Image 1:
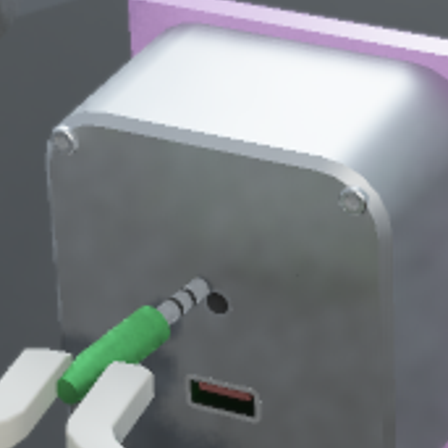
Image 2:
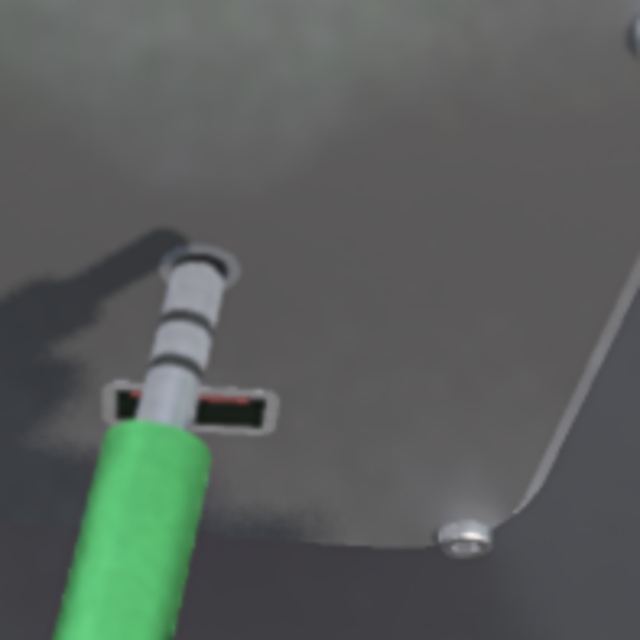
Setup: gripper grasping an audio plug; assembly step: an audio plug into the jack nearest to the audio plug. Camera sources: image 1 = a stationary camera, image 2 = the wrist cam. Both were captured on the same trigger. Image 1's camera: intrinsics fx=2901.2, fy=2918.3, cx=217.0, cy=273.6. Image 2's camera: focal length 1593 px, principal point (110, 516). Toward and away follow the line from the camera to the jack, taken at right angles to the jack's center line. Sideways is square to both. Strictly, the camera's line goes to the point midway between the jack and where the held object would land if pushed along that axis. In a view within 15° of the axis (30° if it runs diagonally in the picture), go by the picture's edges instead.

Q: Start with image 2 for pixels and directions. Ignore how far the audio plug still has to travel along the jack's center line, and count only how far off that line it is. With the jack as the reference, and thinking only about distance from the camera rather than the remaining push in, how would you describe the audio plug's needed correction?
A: Further from the camera
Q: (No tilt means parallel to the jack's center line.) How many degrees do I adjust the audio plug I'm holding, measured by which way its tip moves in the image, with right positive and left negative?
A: -8.1°
